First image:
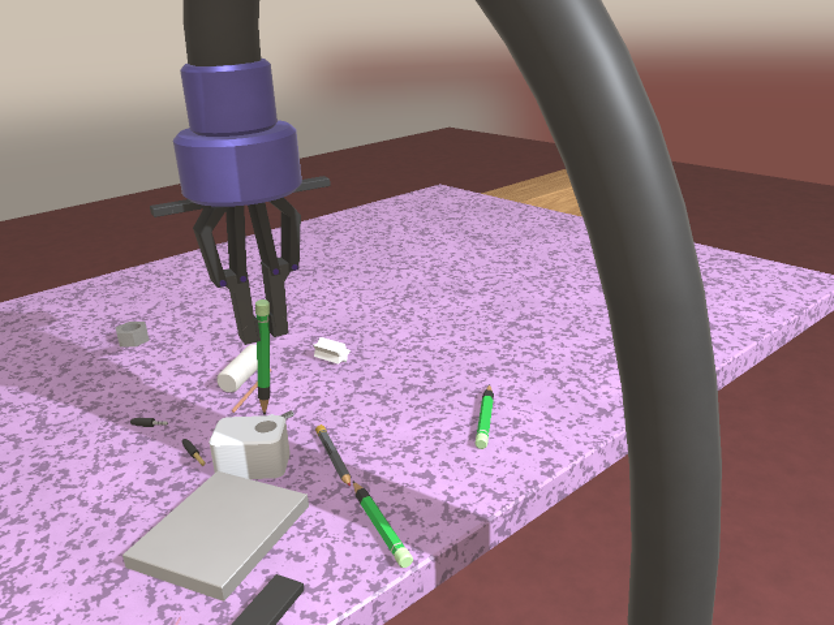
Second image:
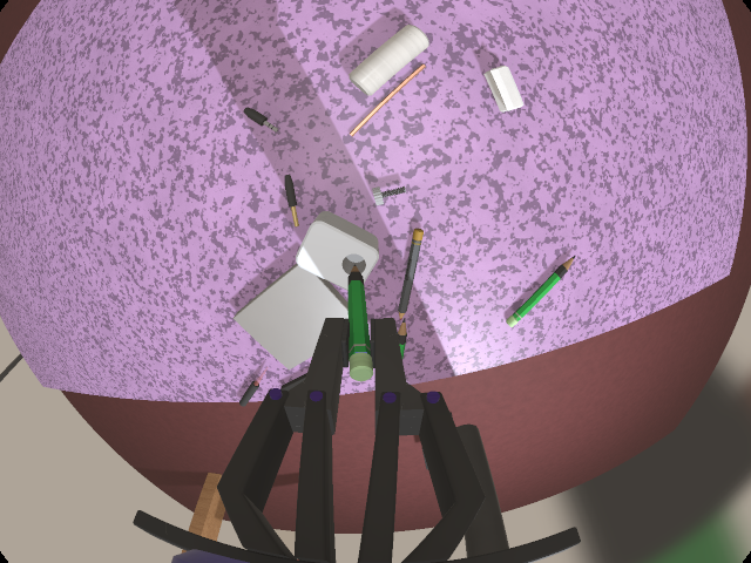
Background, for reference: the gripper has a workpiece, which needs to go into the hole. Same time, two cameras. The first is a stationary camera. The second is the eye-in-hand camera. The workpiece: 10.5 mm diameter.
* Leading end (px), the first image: (264, 415)
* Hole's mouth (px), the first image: (265, 426)
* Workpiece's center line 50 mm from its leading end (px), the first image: (263, 362)
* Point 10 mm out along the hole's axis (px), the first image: (264, 416)
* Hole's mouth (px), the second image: (354, 264)
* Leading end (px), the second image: (354, 265)
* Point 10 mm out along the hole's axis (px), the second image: (353, 270)
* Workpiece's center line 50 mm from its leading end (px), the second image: (357, 305)
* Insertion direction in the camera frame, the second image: [-0.01, -0.45, 0.89]
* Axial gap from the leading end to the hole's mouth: 8.3 mm
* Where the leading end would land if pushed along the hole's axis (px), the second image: (355, 260)
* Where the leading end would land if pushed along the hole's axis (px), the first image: (265, 424)
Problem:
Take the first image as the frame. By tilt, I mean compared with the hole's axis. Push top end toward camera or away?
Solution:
away
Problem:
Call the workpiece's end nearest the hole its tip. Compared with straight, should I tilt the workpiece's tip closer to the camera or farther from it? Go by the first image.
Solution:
Closer to the camera.
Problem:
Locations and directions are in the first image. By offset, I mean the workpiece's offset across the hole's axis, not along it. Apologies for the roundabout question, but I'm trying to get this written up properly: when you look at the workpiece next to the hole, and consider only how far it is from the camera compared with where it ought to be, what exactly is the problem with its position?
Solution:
It's too far from the camera
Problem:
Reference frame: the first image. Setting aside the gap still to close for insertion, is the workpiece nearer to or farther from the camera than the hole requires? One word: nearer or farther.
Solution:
farther
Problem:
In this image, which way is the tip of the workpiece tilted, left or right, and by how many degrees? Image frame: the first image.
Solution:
Left, 5.8 degrees
